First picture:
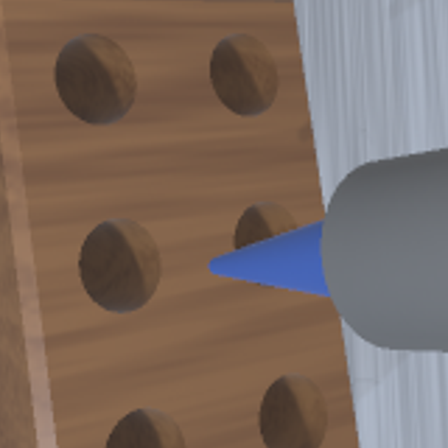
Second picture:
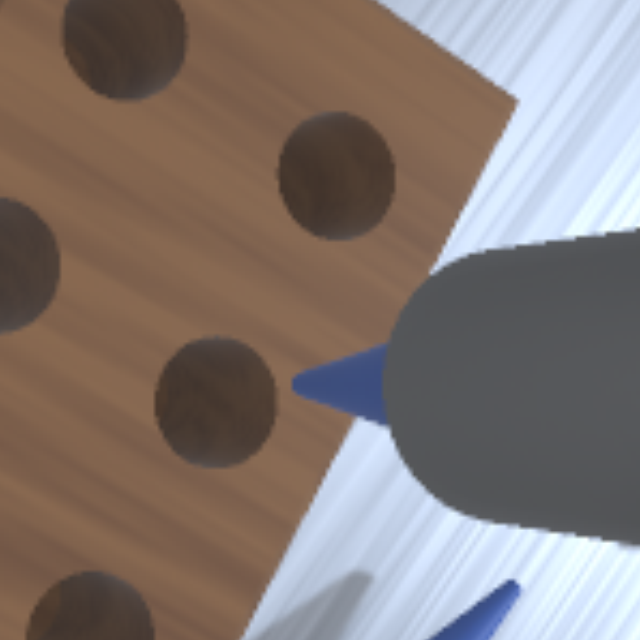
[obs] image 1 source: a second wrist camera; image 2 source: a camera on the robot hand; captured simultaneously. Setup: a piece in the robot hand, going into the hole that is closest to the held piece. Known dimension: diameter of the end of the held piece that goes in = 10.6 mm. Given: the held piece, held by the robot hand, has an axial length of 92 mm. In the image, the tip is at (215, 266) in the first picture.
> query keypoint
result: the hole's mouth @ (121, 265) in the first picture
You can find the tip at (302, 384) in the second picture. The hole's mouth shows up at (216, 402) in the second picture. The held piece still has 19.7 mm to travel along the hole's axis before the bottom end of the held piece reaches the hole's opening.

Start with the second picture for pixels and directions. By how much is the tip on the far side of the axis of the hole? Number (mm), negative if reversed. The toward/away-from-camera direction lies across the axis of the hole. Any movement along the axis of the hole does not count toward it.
-1.3
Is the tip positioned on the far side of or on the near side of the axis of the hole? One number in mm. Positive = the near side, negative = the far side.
1.3
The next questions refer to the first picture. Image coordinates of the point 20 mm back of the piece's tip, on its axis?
(328, 258)
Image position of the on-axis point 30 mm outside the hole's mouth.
(251, 252)
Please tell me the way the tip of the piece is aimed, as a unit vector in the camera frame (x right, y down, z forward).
[-0.50, 0.12, 0.85]
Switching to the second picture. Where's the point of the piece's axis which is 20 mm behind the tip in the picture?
(431, 385)
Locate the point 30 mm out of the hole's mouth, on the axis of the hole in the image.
(378, 414)
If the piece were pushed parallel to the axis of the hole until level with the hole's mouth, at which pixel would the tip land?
(205, 380)
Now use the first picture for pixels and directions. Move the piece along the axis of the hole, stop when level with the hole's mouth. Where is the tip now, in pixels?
(135, 272)
